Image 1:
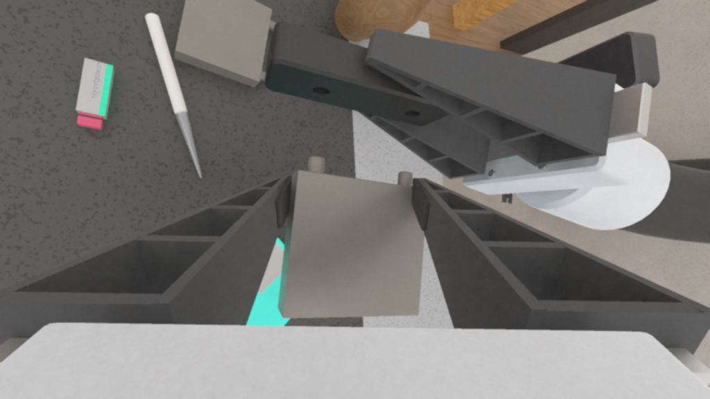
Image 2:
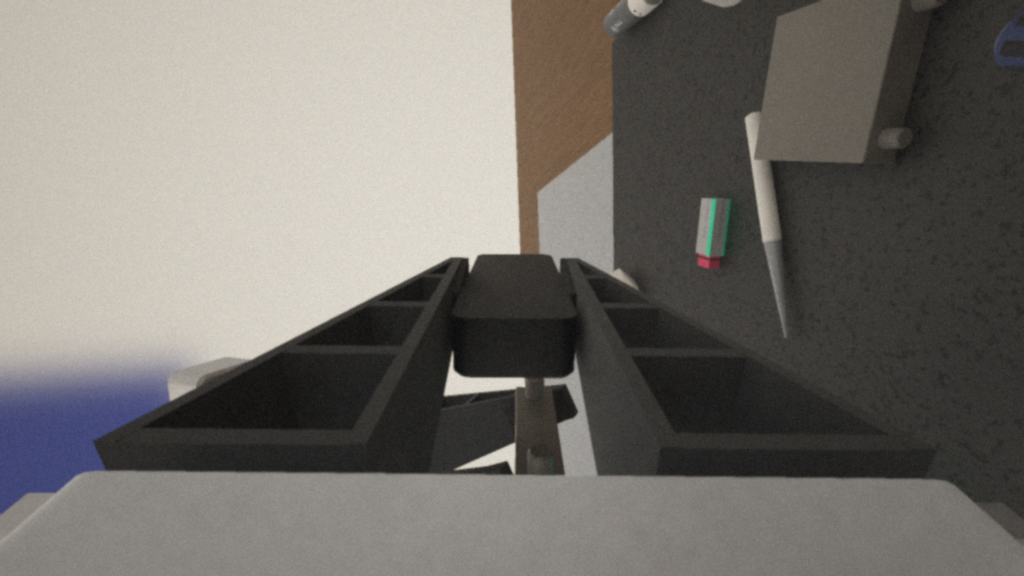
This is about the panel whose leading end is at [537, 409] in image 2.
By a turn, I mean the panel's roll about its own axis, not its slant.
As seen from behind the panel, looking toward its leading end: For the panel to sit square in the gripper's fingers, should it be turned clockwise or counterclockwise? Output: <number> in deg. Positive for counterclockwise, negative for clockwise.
21
